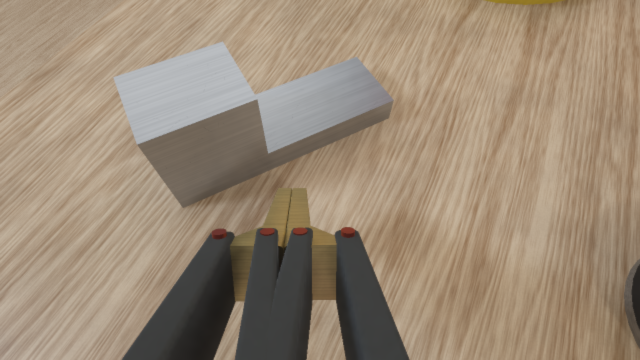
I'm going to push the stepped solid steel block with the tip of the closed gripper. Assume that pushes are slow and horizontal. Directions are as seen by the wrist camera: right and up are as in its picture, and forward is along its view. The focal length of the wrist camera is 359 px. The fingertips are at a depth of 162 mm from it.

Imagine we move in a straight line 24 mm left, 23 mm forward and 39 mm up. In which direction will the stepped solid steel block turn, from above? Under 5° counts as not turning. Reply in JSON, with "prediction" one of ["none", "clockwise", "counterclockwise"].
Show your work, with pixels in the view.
The push goes from [292, 209] to [250, 129].
In the view, it goes mostly up.
The center of mass is at [241, 122]. Projected to the push's height, it's at [238, 111].
The push's line passes through the center of mass.
Pushing up, through the center of mass, slides it with almost no turn.
Answer: {"prediction": "none"}

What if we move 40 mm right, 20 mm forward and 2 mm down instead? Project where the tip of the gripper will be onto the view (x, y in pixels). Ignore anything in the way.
[375, 208]

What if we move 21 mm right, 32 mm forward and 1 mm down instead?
[335, 206]

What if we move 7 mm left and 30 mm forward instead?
[284, 204]

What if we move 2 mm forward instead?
[293, 208]

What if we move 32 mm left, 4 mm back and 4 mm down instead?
[220, 218]

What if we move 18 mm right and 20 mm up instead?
[333, 164]
